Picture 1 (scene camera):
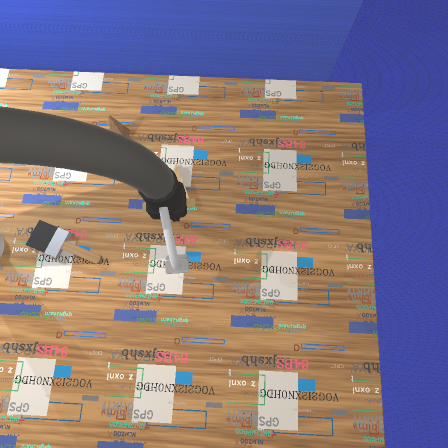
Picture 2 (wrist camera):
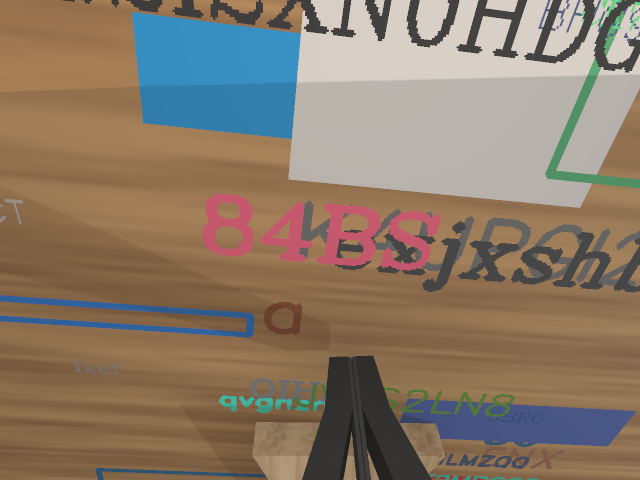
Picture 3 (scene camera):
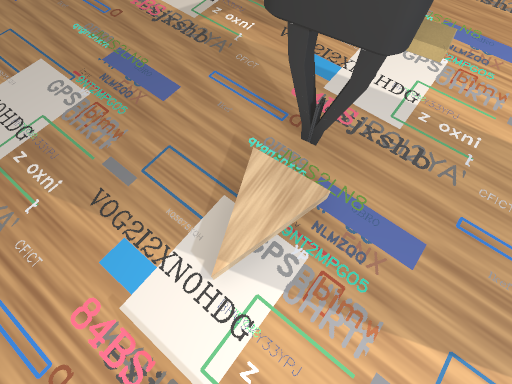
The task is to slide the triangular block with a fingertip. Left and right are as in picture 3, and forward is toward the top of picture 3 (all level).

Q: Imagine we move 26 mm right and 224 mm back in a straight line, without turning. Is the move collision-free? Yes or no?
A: No
